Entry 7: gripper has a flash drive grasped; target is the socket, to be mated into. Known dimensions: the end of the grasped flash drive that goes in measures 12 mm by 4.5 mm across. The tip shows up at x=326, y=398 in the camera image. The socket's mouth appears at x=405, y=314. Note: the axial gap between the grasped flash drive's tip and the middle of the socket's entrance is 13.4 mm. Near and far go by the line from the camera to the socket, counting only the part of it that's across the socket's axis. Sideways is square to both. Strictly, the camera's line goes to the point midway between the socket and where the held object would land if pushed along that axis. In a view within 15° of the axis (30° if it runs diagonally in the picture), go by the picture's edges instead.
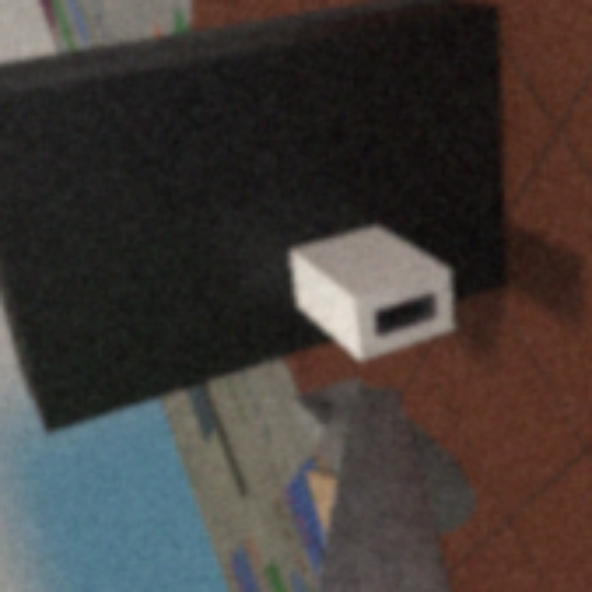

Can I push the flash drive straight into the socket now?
No. Twist the flash drive 3° counterclockwise, as seen from its tail end. Move the flash drive 20.2 mm up in the image and 11.7 mm away from the camera. Then slide it straight in.
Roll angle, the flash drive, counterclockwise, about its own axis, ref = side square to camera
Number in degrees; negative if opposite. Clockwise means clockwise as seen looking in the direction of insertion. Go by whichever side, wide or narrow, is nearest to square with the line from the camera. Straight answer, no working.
-35
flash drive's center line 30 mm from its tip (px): x=418, y=491
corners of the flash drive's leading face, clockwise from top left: x=293, y=395, x=358, y=377, x=359, y=400, x=294, y=419
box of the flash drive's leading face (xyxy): [293, 377, 359, 419]
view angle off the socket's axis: 38°
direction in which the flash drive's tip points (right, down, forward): [-0.46, -0.33, 0.82]
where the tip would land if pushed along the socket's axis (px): x=294, y=365
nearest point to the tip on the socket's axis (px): x=443, y=342
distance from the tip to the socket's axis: 23.3 mm
